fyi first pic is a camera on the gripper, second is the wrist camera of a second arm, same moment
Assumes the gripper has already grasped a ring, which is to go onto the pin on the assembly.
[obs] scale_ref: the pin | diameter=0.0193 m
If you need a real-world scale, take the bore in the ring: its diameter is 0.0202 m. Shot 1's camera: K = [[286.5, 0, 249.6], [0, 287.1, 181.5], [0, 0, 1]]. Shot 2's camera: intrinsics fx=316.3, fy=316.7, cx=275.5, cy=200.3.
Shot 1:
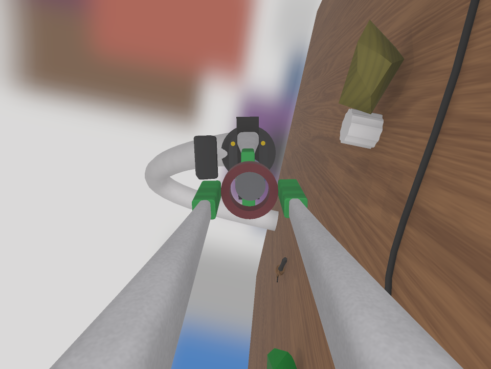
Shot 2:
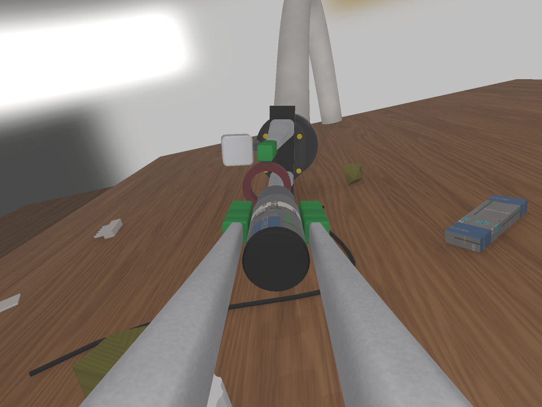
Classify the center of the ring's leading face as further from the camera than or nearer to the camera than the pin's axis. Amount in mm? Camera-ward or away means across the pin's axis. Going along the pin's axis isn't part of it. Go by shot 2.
Nearer, 0.3 mm

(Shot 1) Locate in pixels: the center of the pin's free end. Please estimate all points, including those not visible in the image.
(250, 186)

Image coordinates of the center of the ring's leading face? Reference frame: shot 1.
(249, 187)

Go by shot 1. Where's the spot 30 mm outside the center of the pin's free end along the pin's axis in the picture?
(250, 198)

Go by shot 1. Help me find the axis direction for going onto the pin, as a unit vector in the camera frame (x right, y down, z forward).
[-0.01, -0.20, 0.98]

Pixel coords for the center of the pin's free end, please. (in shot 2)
(276, 203)

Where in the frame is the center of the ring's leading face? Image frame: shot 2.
(266, 188)

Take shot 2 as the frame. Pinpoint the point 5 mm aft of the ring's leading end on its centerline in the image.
(267, 185)

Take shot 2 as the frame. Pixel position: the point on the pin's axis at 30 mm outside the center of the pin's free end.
(276, 188)

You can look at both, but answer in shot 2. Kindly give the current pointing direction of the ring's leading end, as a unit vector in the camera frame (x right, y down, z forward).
[0.00, 0.29, -0.96]

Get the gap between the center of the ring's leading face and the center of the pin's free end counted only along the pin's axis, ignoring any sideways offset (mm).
29.1 mm

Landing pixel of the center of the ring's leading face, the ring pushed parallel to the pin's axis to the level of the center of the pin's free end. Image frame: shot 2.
(265, 202)

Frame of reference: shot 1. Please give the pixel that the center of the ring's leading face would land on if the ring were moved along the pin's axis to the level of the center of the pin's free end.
(249, 177)

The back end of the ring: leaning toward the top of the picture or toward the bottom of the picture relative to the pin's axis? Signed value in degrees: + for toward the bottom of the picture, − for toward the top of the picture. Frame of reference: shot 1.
0
